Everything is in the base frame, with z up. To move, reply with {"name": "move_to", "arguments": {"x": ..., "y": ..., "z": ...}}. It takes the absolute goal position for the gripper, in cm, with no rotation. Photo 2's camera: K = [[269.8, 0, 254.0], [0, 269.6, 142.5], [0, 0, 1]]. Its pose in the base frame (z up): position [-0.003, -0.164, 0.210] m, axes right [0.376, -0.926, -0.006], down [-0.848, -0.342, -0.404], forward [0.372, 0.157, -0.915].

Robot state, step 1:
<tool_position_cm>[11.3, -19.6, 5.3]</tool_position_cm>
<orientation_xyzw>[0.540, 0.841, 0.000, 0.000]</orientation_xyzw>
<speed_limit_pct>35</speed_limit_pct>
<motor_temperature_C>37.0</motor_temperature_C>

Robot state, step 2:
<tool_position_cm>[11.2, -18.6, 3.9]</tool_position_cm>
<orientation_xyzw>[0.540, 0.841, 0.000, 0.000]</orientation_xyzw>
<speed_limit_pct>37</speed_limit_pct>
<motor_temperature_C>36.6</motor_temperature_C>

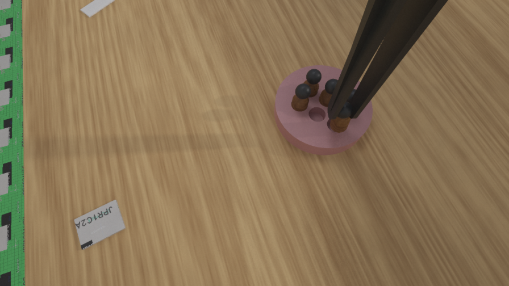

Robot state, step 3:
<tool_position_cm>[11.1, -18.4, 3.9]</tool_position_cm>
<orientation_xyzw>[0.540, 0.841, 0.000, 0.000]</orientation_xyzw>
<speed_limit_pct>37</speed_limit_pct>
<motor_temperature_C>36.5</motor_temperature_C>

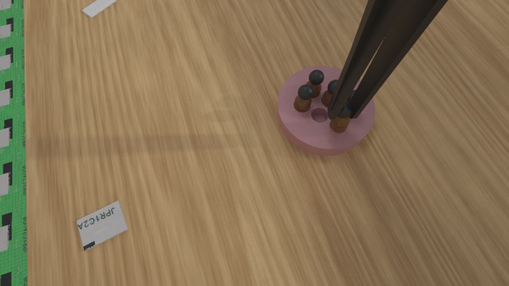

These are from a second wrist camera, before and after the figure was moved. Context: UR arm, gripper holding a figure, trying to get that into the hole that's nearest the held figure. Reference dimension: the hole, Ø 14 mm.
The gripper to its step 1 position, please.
{"name": "move_to", "arguments": {"x": 11.3, "y": -19.6, "z": 5.3}}
